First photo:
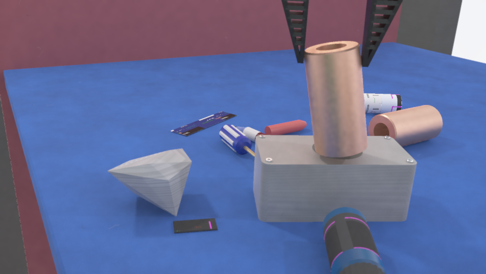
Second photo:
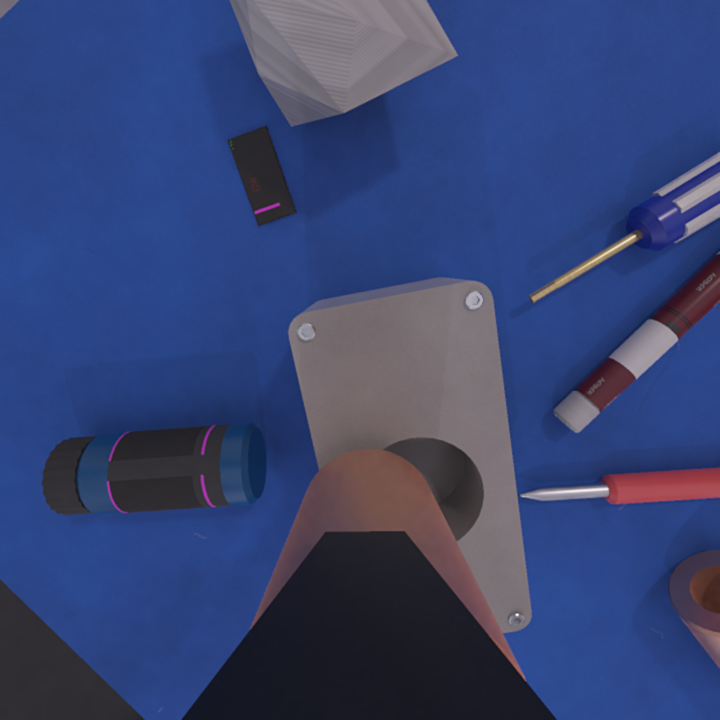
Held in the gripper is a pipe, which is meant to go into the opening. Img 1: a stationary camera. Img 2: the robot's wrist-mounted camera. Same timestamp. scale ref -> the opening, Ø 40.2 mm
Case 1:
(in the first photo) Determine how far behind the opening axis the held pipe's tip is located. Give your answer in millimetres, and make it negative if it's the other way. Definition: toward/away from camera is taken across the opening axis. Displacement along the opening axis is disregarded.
-16

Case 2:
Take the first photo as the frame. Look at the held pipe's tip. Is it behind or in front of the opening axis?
In front

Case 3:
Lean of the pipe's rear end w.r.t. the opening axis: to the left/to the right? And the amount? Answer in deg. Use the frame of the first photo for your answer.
Left, 11°
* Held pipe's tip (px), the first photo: (340, 146)
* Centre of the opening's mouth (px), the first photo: (337, 149)
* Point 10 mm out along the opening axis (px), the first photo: (338, 137)
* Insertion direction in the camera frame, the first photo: [-0.04, 0.93, 0.36]
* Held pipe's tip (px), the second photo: (368, 515)
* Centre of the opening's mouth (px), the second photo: (420, 497)
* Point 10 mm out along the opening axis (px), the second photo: (424, 515)
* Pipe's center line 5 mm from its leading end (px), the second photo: (369, 522)
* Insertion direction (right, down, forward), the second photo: [0.00, -0.21, 0.98]
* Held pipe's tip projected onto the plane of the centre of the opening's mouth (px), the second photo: (368, 499)
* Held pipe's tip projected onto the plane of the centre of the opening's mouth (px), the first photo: (339, 157)
